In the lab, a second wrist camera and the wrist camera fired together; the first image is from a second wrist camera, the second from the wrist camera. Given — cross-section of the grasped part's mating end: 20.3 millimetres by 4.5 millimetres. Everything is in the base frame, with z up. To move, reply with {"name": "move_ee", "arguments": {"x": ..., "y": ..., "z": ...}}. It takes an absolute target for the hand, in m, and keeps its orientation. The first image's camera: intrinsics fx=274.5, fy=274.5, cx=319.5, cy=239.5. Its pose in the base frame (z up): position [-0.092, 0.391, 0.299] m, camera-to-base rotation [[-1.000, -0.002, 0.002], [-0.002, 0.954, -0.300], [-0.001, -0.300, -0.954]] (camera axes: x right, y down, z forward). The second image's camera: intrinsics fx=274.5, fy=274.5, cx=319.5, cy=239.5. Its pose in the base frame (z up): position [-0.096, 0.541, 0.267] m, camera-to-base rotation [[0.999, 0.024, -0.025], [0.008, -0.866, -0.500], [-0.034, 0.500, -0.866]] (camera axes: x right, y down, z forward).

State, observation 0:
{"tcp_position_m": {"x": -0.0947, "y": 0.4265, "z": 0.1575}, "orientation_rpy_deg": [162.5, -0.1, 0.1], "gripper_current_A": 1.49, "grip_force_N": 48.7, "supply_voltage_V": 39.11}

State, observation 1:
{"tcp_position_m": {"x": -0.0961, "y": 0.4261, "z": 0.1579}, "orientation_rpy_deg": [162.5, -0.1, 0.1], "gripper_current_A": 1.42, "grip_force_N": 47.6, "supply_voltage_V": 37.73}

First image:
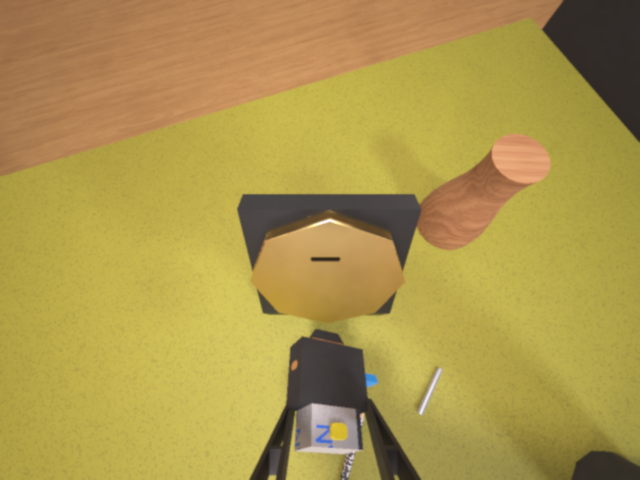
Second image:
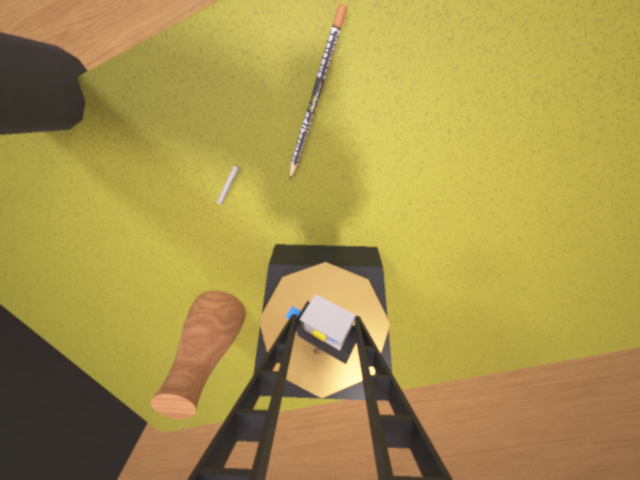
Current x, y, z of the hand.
{"x": -0.0961, "y": 0.4261, "z": 0.1579}

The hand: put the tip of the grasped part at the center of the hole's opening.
{"name": "move_ee", "arguments": {"x": -0.0963, "y": 0.3793, "z": 0.1282}}

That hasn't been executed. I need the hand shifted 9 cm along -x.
{"name": "move_ee", "arguments": {"x": -0.1861, "y": 0.4261, "z": 0.1579}}

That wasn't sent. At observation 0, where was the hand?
{"x": -0.0947, "y": 0.4265, "z": 0.1575}
